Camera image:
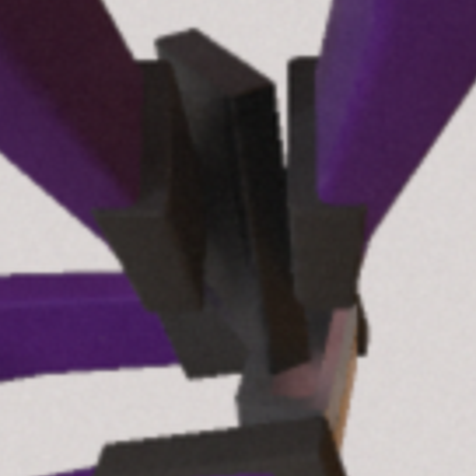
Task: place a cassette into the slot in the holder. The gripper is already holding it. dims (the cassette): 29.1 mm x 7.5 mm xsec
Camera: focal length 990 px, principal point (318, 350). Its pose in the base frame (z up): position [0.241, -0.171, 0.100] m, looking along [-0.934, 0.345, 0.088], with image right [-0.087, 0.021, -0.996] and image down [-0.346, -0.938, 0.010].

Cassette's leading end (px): (255, 326)
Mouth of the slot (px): (299, 332)
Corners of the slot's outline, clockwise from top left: (286, 275), (341, 279), (314, 398), (251, 393)
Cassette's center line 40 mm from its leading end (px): (218, 108)
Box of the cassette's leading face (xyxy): [203, 282, 313, 378]
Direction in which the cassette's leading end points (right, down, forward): [0.10, 0.80, 0.60]
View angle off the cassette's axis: 55°
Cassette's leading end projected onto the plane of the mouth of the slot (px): (255, 333)
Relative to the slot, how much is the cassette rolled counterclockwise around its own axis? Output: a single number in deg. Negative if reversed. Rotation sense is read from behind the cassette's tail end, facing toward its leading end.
+37
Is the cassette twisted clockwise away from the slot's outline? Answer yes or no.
No
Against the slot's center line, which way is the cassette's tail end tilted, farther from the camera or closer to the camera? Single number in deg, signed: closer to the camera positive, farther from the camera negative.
-5
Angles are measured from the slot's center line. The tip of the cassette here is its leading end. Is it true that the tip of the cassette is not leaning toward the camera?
No
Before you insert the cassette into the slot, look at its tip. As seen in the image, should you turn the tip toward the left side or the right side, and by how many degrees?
The left side, 3 degrees
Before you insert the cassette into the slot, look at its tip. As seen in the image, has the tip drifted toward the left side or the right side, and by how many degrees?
The right side, 3 degrees
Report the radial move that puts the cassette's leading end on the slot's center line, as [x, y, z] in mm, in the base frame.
[-0.5, 0.3, -7.6]
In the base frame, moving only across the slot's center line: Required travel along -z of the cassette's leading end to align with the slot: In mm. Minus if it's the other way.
+7.6
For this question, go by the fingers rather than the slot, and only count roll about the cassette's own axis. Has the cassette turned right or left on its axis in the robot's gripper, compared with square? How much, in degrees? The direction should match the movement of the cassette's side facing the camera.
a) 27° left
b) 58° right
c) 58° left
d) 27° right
d
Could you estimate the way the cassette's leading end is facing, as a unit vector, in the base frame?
[-0.84, -0.54, -0.04]
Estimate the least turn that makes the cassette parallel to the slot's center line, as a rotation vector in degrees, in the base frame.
[-2, 3, -4]
